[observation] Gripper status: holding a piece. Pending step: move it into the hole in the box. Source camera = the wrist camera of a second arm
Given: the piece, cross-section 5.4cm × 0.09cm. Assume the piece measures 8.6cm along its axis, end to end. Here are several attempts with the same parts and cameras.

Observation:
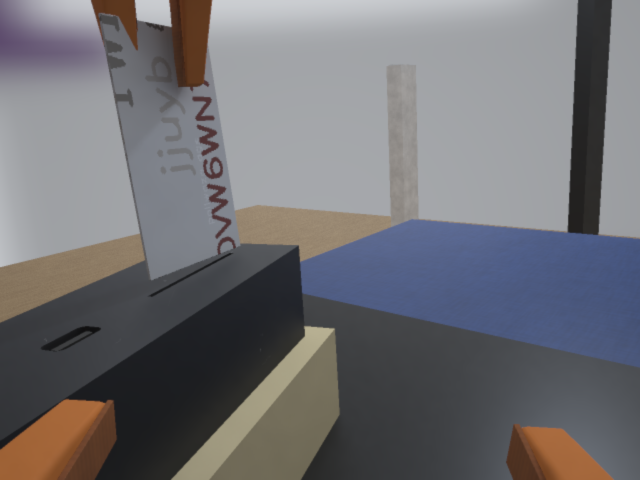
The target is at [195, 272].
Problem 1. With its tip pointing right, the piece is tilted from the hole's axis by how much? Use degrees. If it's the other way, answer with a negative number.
3.4
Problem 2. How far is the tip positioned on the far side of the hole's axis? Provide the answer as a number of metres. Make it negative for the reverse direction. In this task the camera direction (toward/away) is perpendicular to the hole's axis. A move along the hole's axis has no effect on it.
0.003
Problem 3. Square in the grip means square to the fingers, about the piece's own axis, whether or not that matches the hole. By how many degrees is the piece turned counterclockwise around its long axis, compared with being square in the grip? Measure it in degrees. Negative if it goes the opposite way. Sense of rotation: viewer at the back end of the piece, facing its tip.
31.5
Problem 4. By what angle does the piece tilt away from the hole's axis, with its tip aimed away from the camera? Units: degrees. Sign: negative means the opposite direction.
-4.9
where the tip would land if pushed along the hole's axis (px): [200, 269]

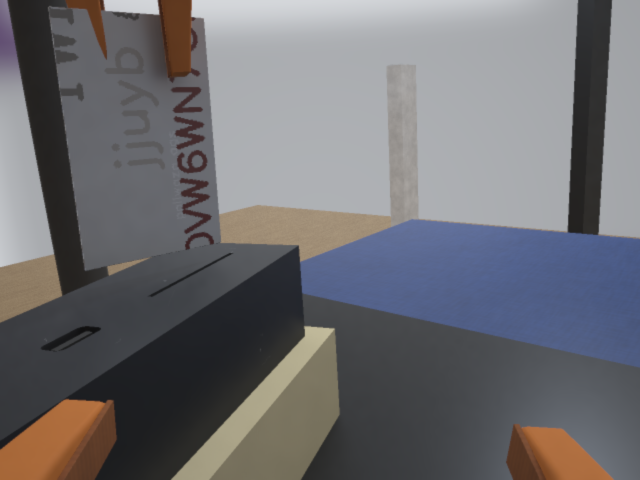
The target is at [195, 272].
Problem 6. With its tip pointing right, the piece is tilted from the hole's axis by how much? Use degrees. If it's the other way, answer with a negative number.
-1.2
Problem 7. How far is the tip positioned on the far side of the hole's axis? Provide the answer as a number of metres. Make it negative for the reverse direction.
0.009
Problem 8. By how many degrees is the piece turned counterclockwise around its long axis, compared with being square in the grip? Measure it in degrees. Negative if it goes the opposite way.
23.5
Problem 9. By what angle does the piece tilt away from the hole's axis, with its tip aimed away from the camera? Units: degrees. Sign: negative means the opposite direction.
1.0
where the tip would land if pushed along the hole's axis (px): [160, 270]

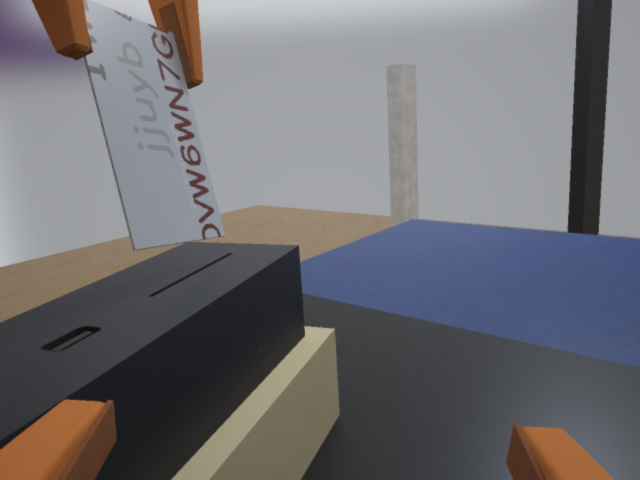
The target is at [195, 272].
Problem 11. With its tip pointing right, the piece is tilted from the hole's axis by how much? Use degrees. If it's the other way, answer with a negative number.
7.6
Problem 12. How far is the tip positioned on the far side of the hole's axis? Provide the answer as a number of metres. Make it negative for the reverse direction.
-0.001
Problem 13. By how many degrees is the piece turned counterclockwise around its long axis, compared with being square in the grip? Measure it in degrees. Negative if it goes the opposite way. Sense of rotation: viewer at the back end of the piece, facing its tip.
0.0
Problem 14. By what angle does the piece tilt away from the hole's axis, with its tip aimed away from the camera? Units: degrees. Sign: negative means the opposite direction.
-16.1
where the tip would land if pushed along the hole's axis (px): [188, 273]

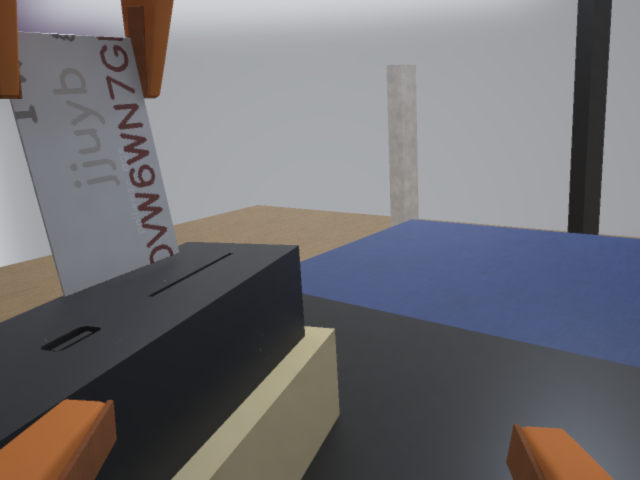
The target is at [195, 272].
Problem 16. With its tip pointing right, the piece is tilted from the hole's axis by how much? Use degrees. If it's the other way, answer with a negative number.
5.7
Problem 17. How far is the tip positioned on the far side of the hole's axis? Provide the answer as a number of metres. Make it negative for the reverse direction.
0.009
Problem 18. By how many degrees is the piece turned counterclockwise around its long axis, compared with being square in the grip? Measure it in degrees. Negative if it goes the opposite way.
-4.2
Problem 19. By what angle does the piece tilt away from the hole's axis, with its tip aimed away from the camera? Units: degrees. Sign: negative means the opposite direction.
-4.0
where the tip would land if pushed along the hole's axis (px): [128, 274]

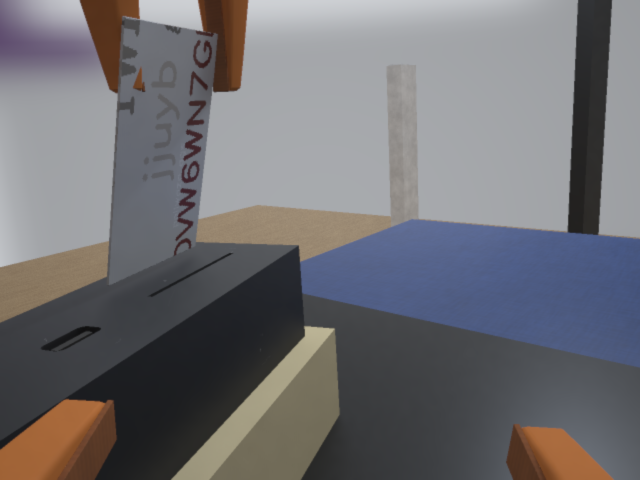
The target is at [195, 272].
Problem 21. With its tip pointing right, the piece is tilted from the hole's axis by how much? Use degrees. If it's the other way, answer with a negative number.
-11.3
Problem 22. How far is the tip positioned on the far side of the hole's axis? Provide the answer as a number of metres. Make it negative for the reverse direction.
0.010
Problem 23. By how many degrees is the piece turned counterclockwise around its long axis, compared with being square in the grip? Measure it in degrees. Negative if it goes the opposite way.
9.2
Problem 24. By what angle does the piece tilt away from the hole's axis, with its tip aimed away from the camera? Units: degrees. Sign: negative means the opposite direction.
8.3
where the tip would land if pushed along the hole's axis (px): [156, 270]

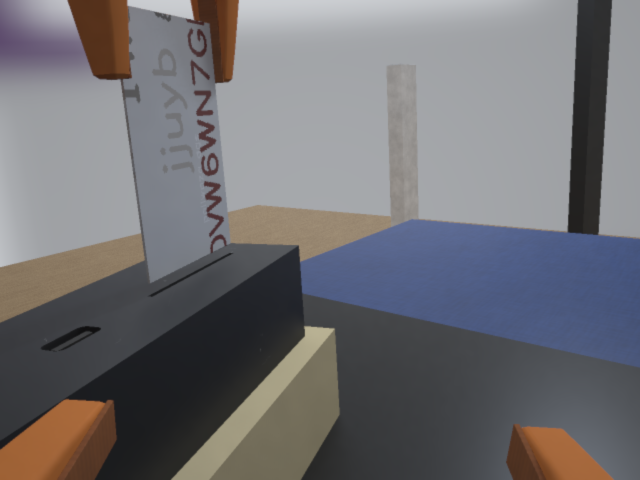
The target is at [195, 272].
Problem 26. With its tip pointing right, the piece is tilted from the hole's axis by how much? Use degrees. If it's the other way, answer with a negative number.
0.0
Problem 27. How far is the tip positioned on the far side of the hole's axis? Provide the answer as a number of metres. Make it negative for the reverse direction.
0.000
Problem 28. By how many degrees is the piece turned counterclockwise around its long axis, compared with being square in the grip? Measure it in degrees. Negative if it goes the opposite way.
0.0
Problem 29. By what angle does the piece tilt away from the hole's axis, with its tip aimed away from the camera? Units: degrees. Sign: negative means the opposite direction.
0.0
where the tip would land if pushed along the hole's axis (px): [195, 272]

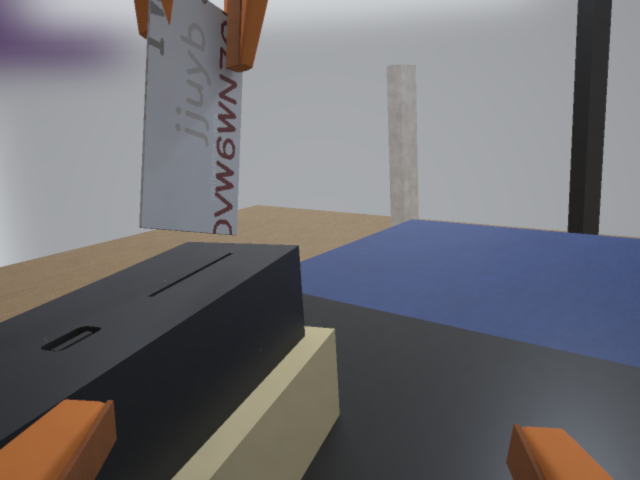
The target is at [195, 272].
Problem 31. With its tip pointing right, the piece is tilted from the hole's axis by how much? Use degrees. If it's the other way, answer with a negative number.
-8.5
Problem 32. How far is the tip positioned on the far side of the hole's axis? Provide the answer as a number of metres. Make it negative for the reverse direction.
-0.003
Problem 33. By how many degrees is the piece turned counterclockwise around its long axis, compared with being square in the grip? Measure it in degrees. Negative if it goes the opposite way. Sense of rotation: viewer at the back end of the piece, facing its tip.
13.9
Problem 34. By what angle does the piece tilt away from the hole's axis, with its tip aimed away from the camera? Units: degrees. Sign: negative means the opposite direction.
-13.3
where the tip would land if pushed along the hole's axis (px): [198, 273]

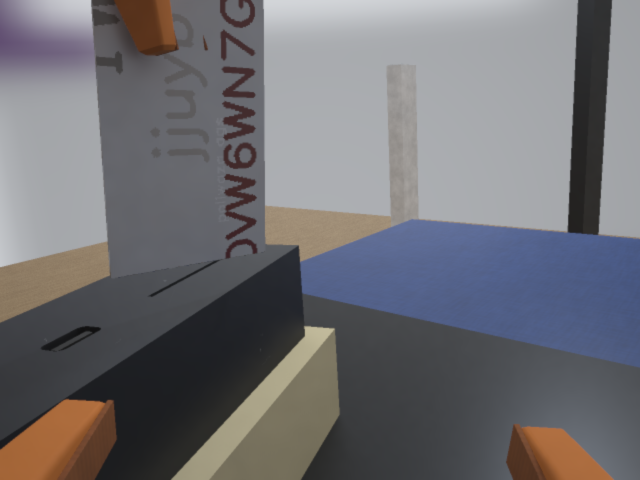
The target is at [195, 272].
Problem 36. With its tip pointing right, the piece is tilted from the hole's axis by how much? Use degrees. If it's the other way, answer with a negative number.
-4.2
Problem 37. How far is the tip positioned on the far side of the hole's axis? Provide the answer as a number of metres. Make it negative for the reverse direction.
-0.028
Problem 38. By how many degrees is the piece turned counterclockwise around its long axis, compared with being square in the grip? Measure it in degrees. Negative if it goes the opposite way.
-30.1
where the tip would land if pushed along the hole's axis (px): [198, 295]
